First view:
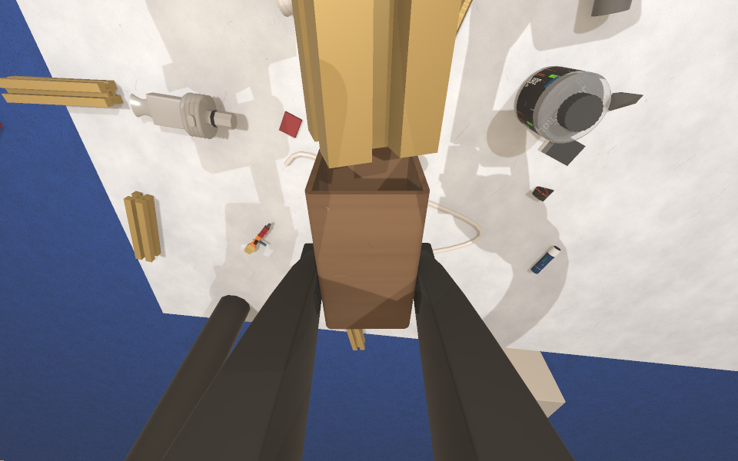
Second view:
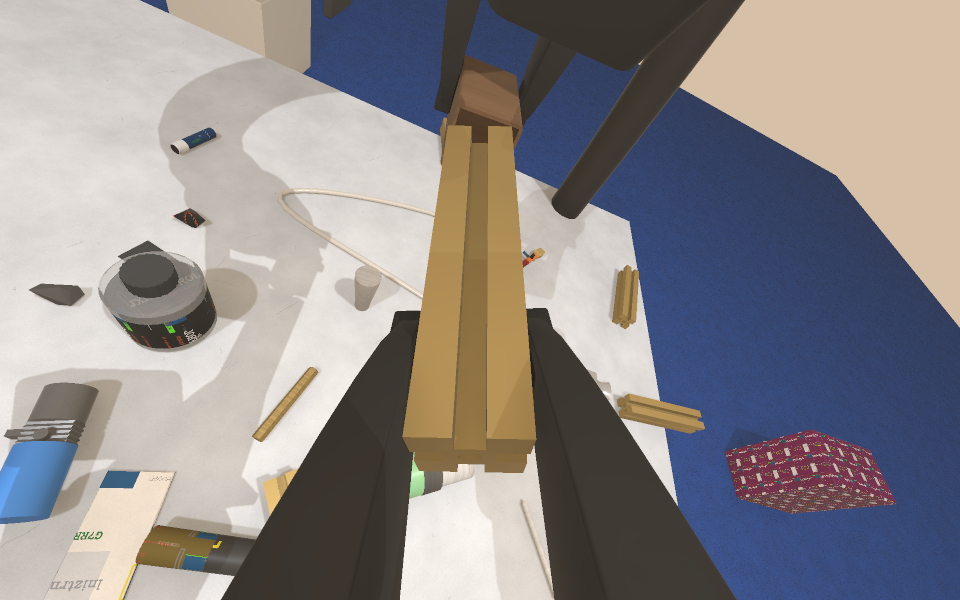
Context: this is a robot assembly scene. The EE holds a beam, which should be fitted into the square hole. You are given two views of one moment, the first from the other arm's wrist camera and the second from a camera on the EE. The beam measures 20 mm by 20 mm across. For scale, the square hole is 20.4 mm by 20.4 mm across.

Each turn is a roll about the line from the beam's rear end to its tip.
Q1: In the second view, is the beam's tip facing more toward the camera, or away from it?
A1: away
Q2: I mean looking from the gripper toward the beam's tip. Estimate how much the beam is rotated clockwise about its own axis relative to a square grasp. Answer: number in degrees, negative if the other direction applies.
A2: 0
